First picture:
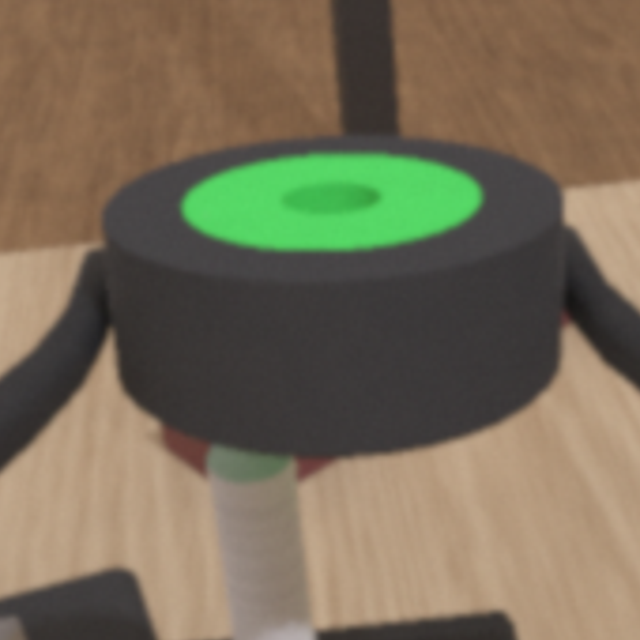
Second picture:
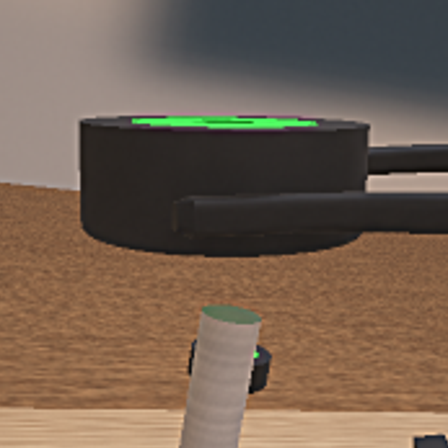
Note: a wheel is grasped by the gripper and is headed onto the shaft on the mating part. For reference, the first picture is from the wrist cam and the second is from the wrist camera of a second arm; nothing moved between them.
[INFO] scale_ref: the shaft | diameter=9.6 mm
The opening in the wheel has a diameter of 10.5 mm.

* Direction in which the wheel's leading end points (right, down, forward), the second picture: [-0.01, 0.98, 0.21]
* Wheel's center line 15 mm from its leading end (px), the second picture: [223, 139]
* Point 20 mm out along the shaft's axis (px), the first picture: [229, 301]
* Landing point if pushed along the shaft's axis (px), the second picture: [211, 294]
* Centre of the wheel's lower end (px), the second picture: [222, 228]
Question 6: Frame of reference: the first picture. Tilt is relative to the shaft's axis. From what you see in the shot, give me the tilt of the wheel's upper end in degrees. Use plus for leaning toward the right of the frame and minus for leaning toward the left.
3°
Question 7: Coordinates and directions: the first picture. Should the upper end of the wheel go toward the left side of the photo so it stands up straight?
Yes
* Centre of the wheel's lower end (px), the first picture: [337, 356]
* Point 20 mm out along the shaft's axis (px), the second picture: [252, 192]
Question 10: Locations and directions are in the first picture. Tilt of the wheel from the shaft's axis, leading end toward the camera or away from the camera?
Toward
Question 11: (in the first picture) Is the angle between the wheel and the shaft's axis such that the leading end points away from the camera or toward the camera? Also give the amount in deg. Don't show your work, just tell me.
Toward, 8 degrees
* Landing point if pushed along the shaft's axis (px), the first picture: [345, 446]
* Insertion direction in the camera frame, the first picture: [0.10, 0.88, 0.46]
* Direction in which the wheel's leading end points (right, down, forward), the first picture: [0.05, 0.94, 0.33]
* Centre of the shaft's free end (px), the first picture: [250, 456]
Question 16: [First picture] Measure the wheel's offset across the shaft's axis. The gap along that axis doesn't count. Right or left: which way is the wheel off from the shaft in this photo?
It's off to the right.
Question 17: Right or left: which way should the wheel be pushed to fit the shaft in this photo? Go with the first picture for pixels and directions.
It should be pushed to the left.
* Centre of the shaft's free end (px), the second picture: [231, 314]
